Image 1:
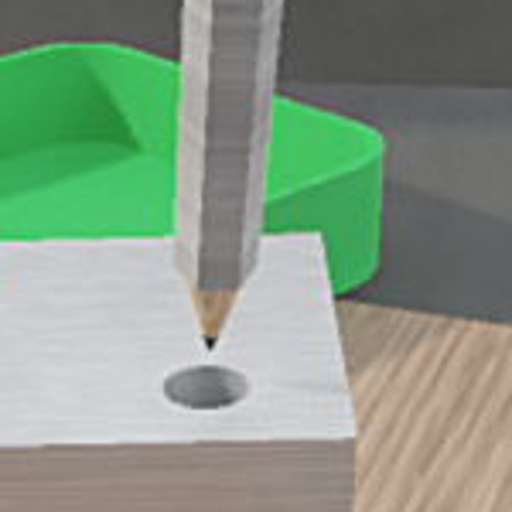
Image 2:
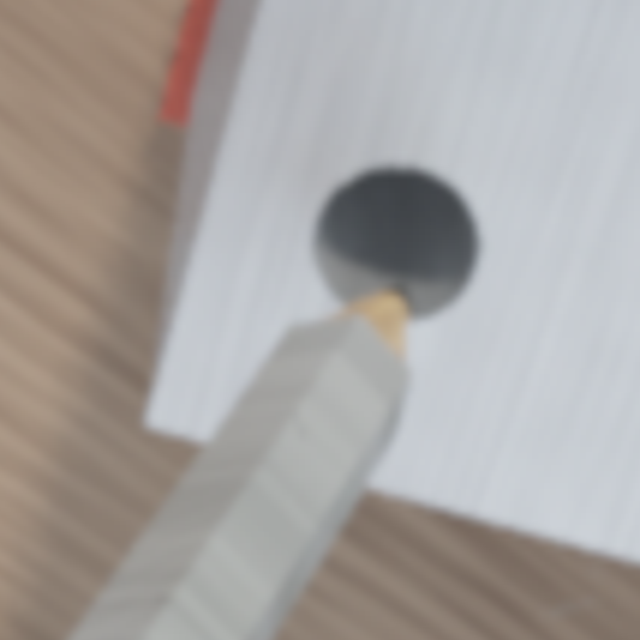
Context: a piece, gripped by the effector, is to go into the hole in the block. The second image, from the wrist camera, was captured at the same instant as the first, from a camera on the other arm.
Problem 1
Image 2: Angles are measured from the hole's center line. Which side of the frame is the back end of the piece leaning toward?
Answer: Left
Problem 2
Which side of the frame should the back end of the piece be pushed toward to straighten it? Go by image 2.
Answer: Right
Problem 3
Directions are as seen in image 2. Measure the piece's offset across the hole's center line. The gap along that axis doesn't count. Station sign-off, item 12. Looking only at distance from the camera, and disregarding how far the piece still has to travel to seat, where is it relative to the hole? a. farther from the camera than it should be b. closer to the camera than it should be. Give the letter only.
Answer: a
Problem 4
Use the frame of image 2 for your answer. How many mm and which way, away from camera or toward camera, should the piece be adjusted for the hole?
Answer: 0.7 mm toward the camera.
